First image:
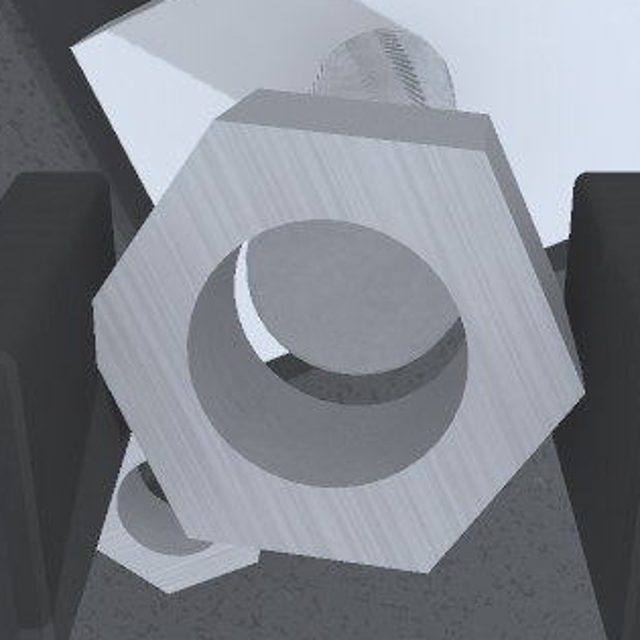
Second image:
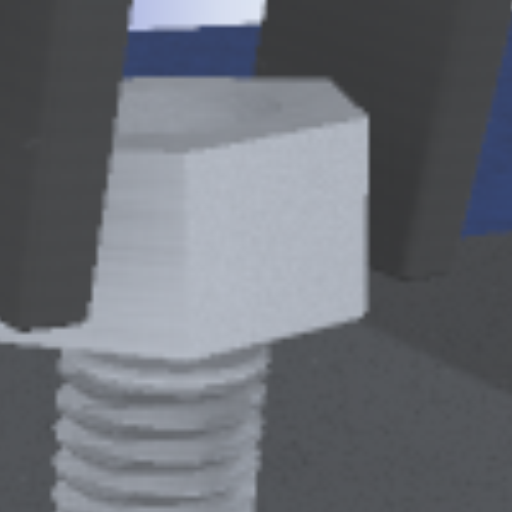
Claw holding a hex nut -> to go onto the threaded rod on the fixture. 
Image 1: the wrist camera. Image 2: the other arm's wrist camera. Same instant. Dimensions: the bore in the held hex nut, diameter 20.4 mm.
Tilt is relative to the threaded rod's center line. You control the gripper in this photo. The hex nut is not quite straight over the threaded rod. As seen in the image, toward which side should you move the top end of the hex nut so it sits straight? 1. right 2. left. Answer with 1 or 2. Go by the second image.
1
